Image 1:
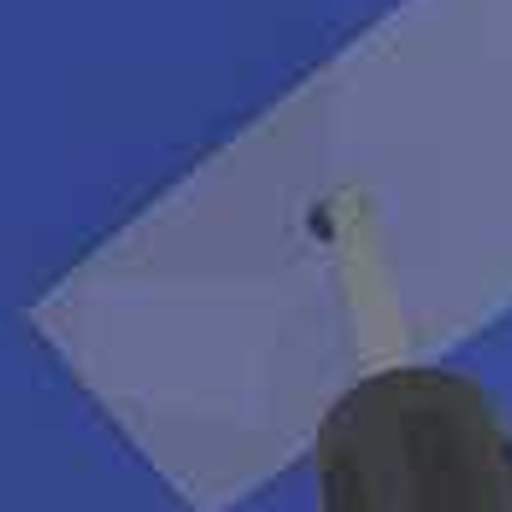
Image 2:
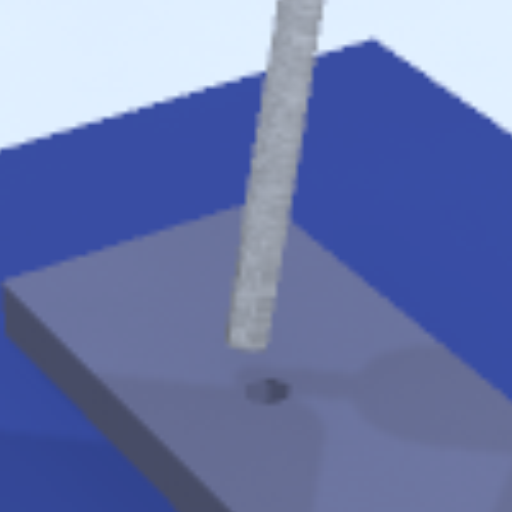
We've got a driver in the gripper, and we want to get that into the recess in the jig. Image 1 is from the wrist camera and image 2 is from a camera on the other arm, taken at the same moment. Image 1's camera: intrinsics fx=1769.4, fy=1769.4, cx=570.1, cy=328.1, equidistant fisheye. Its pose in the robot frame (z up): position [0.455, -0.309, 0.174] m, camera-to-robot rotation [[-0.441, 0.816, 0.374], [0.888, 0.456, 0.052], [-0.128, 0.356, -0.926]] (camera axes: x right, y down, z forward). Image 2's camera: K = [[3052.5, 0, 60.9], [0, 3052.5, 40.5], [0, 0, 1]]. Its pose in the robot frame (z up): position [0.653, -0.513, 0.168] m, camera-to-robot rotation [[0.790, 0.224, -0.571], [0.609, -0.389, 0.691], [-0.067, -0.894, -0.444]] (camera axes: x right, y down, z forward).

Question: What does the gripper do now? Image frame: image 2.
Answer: Tilt the driver's rear end 12° left and 18° closer to the camera, pivoting on its tip. Roll it 10° clockwise, as seen from its rear end. Move the driver 1.8 mm right and 3.3 mm closer to the camera. Then push it straight in.
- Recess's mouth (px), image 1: [328, 220]
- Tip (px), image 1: [350, 206]
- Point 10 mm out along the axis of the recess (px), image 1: [299, 253]
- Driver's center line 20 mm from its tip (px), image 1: [375, 307]
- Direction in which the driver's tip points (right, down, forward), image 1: [-0.21, -0.48, 0.85]
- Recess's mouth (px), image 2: [267, 391]
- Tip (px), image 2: [244, 346]
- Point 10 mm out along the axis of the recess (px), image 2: [263, 295]
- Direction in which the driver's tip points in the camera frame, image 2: [-0.15, 0.98, 0.15]
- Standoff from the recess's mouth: 2.7 mm
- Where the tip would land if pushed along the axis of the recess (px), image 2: [246, 371]
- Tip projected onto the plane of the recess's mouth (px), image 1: [357, 197]
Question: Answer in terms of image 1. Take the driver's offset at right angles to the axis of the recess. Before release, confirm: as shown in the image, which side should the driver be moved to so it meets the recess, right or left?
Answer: Left
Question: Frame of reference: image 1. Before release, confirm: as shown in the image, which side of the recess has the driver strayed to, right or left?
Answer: Right
